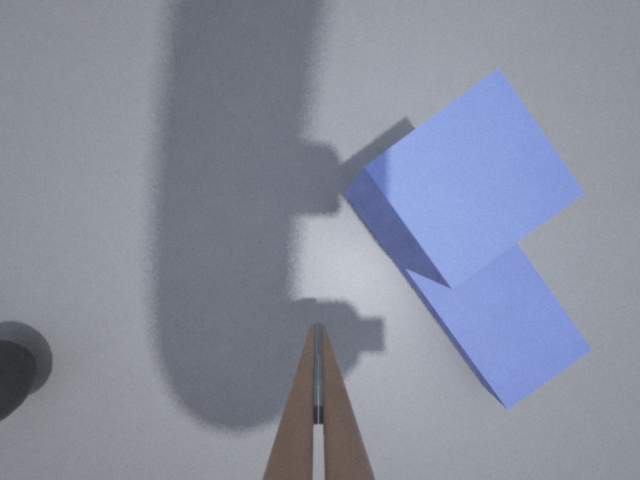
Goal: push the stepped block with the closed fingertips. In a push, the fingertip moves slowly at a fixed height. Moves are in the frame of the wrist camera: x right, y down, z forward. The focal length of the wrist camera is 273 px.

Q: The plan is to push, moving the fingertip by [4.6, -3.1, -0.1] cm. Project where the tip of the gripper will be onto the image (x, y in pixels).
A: [427, 256]

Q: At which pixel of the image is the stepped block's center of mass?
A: [453, 235]

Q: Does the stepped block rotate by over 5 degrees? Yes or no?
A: No
